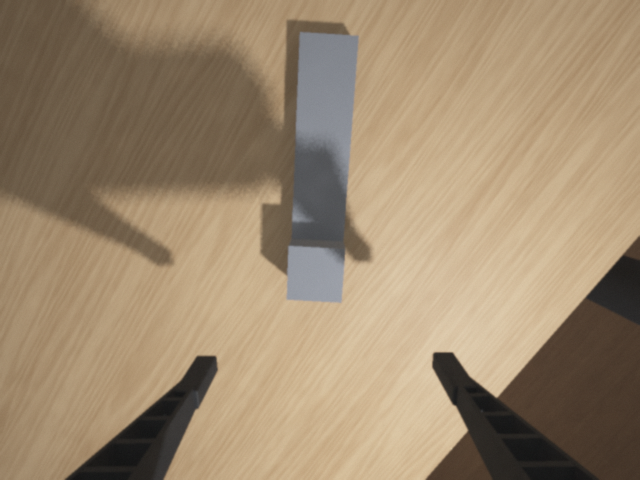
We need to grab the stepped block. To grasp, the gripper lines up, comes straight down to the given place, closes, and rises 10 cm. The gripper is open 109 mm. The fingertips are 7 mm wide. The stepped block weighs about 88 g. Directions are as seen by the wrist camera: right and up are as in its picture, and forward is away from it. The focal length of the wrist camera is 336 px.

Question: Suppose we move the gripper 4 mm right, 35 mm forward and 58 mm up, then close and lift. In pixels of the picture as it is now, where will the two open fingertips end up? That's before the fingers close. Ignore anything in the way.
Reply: (240, 248) and (418, 245)

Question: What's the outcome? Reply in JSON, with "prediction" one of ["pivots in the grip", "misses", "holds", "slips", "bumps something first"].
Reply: {"prediction": "holds"}

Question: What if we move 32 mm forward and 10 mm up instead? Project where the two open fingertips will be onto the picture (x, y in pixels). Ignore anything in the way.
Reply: (233, 326) and (414, 324)

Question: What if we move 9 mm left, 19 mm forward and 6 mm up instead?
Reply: (211, 340) and (404, 337)

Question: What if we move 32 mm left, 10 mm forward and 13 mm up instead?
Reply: (163, 332) and (366, 329)

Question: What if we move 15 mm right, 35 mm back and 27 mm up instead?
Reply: (227, 327) and (497, 323)
